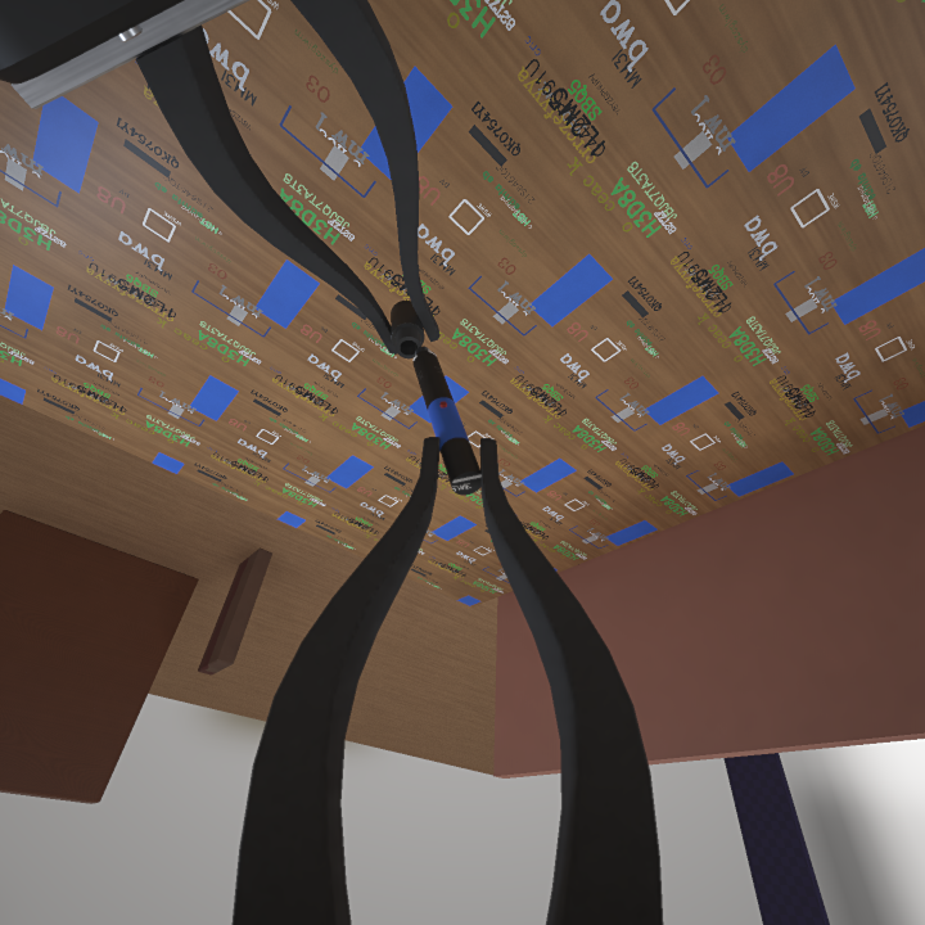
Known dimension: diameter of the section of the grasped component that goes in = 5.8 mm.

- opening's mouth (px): [408, 347]
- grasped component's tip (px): [422, 352]
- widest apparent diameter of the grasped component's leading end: 16 px
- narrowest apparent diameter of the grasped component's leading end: 14 px
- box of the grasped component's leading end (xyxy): [414, 345, 430, 359]
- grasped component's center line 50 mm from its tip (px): [453, 441]
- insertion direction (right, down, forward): [-0.11, -0.72, 0.69]
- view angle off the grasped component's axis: 32.5 degrees
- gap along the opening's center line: 3 mm
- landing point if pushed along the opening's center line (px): [421, 348]
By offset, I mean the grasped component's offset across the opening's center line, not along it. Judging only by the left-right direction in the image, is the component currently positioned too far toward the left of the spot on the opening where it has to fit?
No
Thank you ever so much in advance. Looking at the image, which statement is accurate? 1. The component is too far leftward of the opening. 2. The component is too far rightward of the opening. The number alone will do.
2
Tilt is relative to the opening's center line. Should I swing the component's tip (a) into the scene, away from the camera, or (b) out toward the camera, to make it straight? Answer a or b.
b
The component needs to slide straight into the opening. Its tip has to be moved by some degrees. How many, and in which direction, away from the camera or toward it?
2.0 degrees, toward the camera.
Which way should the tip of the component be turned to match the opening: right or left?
Right
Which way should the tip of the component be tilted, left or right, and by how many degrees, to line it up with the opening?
Right, 7.2 degrees
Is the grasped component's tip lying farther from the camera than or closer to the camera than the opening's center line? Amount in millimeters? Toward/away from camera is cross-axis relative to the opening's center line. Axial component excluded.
farther, 1 mm
